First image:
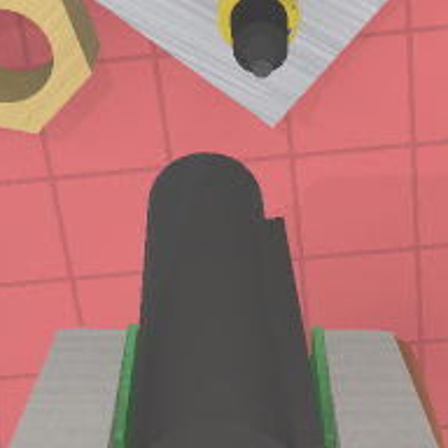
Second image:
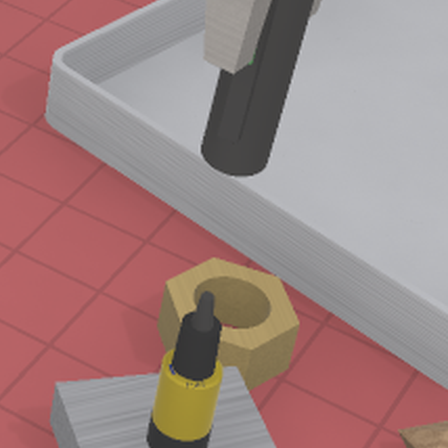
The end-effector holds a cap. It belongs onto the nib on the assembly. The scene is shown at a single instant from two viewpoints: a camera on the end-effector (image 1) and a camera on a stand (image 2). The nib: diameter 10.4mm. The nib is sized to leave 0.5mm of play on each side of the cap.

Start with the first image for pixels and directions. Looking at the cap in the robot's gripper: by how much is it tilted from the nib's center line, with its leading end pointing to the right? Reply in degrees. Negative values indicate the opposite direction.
-2.2

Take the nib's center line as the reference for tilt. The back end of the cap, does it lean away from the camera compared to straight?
No

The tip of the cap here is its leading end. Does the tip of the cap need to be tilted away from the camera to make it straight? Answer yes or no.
no

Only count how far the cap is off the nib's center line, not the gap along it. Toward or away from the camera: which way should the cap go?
Toward the camera

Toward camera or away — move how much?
4.7 mm toward the camera.
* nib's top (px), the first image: (262,69)
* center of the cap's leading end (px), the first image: (205,203)
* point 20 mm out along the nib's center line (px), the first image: (265,124)
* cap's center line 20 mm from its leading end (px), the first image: (208,281)
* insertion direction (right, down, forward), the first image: [0.00, -0.43, 0.90]
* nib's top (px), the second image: (207,295)
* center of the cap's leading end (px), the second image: (234,155)
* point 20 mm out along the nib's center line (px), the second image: (222,229)
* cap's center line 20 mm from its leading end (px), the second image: (252,87)
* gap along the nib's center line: 34.2 mm
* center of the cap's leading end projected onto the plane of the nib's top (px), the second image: (209,269)
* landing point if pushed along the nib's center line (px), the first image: (210,96)

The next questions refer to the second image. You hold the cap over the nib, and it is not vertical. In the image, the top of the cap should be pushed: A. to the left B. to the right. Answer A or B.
A

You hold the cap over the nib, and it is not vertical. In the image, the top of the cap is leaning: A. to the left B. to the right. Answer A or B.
B

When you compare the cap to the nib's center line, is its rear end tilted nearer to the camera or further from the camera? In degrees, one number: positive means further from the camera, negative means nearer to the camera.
-3.5

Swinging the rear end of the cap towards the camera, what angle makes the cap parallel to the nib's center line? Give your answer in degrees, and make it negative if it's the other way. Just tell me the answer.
-3.5
